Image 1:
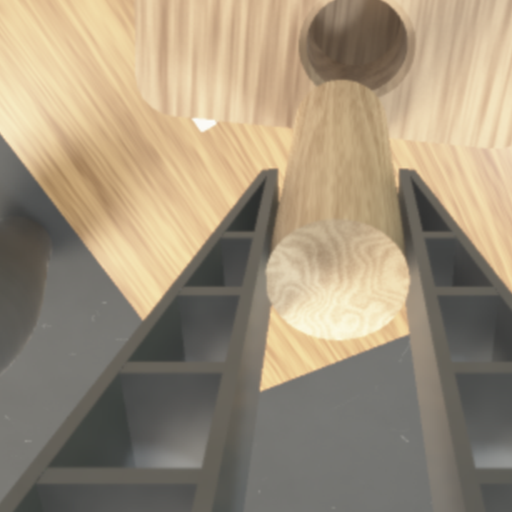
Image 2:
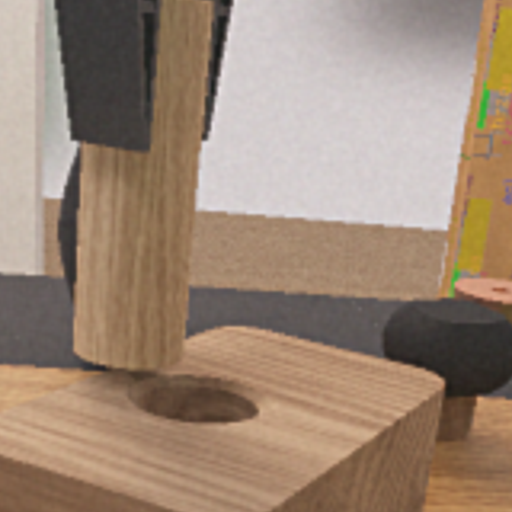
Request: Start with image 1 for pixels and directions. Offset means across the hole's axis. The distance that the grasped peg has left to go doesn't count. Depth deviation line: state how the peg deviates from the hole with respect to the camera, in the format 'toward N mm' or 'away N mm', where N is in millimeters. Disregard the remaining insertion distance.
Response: away 19.5 mm
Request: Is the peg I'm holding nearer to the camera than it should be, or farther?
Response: It's farther than it should be.
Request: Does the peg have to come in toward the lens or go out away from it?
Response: in
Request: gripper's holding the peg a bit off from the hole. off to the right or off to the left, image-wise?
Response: to the left
